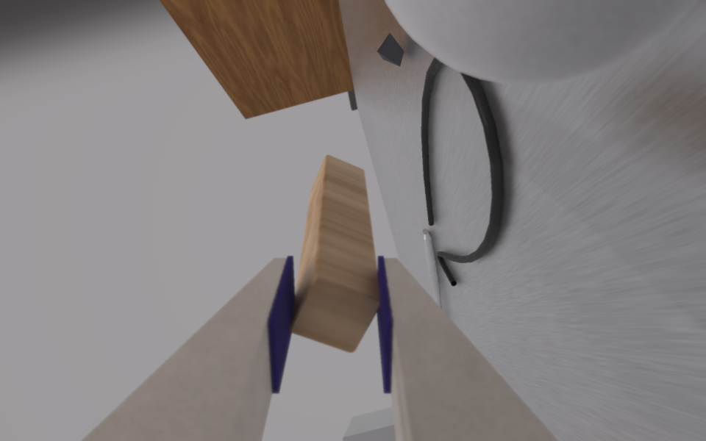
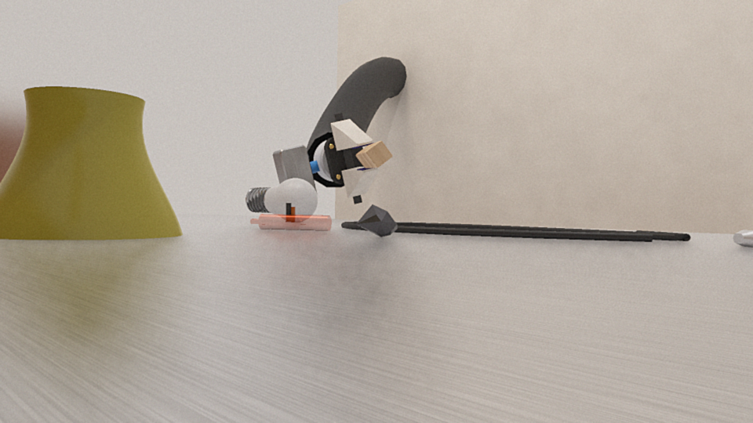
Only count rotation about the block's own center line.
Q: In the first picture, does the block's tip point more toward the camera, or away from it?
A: Away
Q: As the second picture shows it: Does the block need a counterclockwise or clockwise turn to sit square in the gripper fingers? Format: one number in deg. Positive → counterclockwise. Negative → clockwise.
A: -24
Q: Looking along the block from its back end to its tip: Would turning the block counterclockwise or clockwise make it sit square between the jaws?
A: Counterclockwise
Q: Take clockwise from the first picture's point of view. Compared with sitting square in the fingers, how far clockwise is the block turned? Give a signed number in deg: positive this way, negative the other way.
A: 24
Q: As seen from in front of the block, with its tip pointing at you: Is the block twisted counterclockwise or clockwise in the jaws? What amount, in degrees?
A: Counterclockwise, 24°
